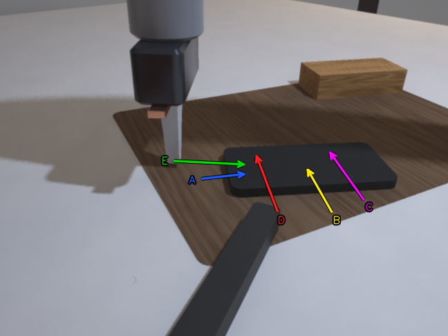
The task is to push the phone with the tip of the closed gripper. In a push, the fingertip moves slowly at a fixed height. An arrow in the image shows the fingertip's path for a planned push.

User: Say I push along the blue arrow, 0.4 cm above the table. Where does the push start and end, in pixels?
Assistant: From (201, 178) to (244, 174)

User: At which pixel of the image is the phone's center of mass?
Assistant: (306, 167)

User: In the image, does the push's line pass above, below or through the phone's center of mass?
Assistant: Through it

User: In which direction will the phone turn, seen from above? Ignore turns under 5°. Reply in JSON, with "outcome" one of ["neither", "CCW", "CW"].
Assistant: {"outcome": "neither"}
